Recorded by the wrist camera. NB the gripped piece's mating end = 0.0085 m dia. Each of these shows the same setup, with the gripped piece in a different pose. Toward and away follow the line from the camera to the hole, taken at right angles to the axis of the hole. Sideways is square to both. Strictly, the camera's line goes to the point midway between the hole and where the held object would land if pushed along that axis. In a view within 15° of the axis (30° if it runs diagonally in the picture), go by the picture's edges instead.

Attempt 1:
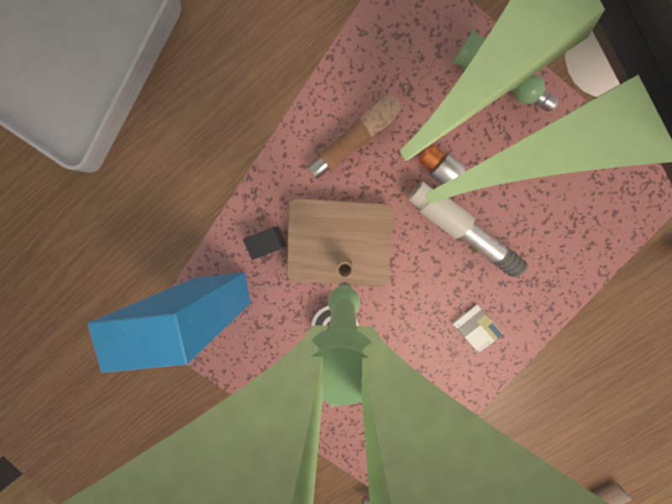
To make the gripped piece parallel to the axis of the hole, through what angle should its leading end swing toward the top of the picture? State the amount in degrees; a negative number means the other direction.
-2.8
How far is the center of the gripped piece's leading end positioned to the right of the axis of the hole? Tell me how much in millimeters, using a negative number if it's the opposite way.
-0.3
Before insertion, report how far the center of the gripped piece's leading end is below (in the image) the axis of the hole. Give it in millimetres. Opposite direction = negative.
+5.1
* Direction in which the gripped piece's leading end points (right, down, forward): [0.05, -0.20, 0.98]

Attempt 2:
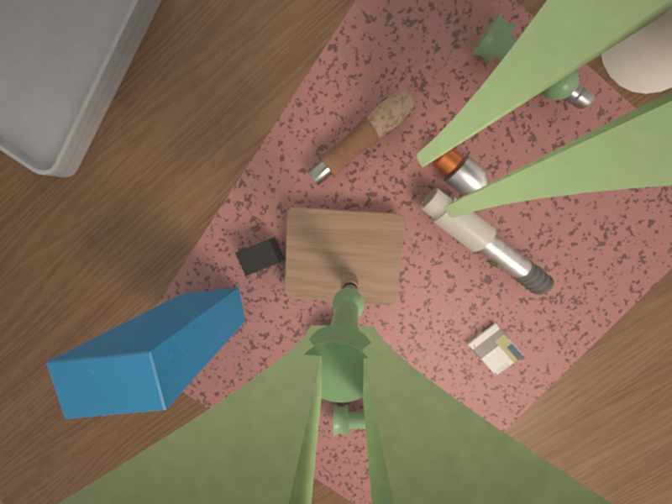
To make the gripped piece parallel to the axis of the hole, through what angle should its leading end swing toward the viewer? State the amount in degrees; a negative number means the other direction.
+0.6
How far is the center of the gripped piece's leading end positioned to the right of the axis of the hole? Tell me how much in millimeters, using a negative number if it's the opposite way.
+0.1
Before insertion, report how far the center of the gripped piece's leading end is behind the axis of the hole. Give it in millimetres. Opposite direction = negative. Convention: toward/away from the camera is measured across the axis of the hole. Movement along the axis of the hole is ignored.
0.0
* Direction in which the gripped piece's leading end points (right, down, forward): [0.11, -0.16, 0.98]

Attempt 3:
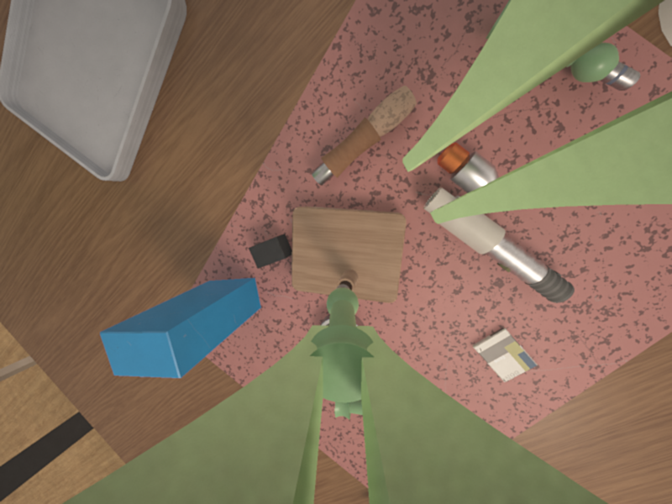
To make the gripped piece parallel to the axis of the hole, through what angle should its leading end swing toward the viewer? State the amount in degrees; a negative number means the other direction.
+7.2
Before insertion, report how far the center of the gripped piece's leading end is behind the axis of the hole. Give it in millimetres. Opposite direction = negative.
-1.5
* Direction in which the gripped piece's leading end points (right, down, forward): [0.03, -0.16, 0.99]

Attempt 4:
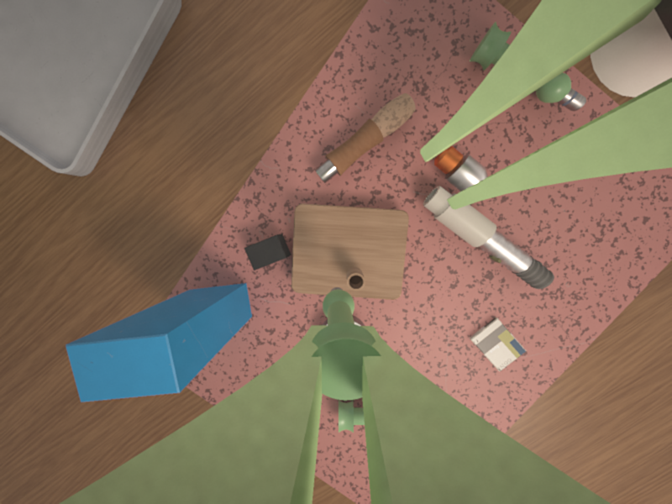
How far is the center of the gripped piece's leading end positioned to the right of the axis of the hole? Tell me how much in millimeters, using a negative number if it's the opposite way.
-11.7
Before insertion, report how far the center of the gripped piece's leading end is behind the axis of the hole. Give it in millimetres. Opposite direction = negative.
+4.3
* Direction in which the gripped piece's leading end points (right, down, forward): [-0.03, -0.12, 0.99]

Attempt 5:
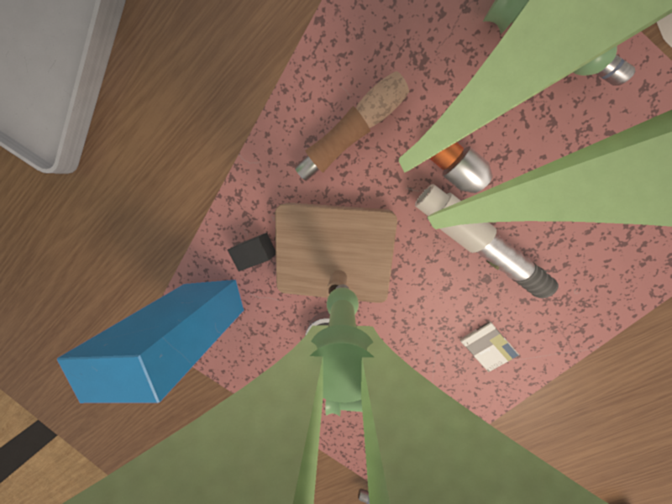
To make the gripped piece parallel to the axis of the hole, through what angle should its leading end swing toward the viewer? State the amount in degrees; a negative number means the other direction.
+8.4
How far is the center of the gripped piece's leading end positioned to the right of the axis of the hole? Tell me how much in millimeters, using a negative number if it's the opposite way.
+3.9
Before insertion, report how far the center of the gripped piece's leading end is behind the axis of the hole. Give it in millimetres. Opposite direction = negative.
-2.2
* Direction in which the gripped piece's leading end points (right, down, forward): [0.03, -0.16, 0.99]

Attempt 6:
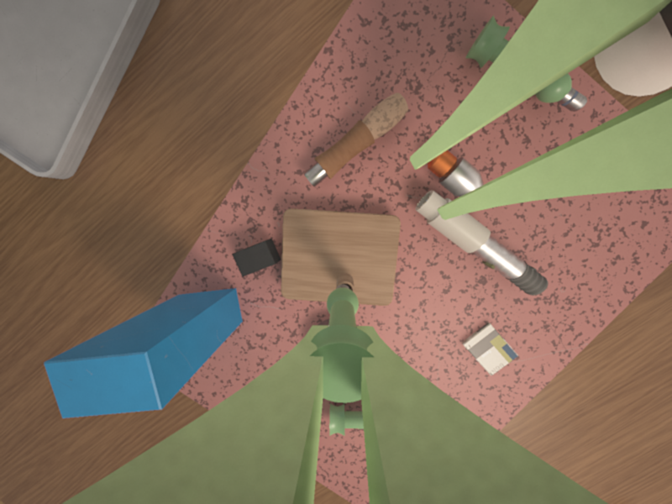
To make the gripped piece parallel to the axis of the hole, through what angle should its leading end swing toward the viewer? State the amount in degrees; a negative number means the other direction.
0.0
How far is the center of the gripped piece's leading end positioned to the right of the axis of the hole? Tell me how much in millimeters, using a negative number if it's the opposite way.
-1.6
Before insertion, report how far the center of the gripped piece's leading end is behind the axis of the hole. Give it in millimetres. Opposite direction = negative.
-1.1
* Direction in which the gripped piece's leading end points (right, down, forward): [0.03, -0.16, 0.99]

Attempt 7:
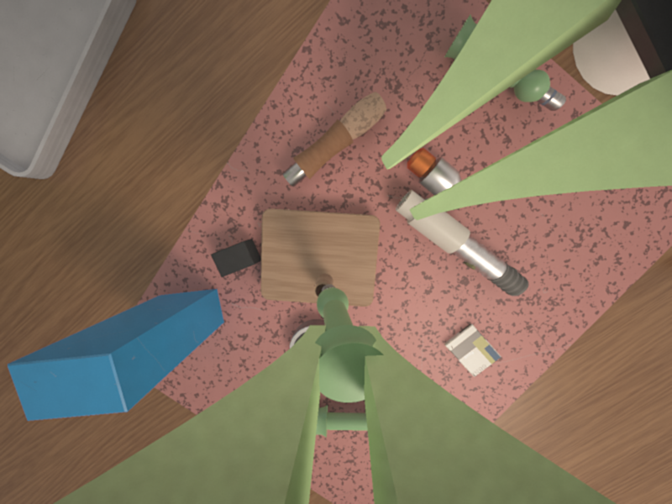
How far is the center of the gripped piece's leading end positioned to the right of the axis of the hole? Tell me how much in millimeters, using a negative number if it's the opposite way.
+3.6
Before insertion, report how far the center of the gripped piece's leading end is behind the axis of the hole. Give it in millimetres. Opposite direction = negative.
-2.1
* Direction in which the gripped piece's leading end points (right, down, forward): [-0.12, -0.16, 0.98]
